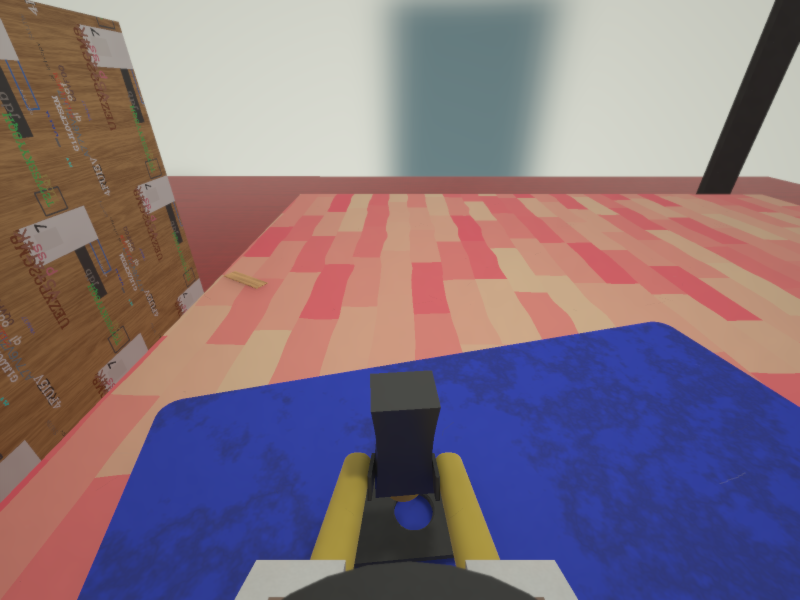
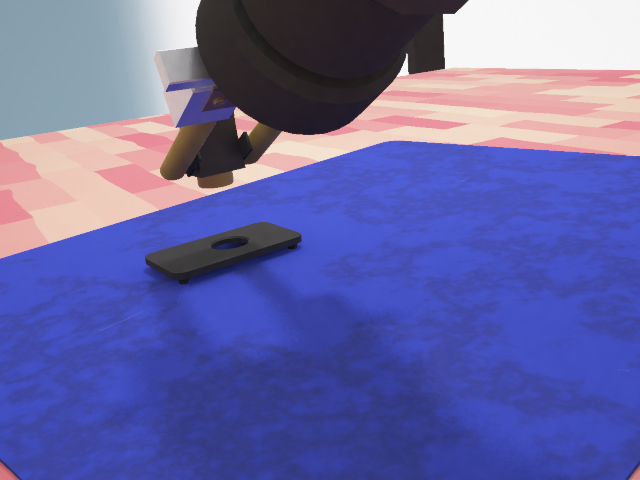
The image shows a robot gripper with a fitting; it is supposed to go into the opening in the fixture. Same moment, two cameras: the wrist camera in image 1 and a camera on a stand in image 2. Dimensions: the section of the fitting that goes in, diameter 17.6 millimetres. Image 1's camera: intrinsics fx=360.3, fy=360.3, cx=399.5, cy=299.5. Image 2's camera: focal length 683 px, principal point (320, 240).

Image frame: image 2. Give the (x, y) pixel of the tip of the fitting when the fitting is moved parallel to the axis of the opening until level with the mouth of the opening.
(225, 248)

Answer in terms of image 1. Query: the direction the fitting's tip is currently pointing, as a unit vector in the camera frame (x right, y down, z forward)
[0.00, 0.87, 0.50]

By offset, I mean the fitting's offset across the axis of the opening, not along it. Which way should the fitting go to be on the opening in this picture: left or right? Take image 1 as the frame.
right

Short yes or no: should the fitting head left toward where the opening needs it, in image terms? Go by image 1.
No

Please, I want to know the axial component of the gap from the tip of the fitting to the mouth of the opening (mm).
34

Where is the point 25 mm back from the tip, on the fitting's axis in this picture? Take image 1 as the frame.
(403, 446)

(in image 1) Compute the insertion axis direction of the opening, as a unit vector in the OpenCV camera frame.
[0.00, 0.86, 0.50]

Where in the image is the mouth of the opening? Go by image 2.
(229, 242)

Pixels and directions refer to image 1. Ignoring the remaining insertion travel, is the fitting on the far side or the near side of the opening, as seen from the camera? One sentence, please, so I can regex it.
It is on the near side.

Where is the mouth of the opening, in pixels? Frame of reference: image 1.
(413, 508)

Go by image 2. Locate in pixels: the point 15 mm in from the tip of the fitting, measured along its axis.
(211, 154)

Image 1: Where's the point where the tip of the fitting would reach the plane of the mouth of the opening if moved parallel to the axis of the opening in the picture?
(402, 524)

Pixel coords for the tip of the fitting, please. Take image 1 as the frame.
(402, 483)

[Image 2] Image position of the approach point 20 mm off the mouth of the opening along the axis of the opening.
(224, 205)

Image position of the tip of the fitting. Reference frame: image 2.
(216, 184)

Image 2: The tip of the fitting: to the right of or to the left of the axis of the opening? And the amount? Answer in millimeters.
2 mm left
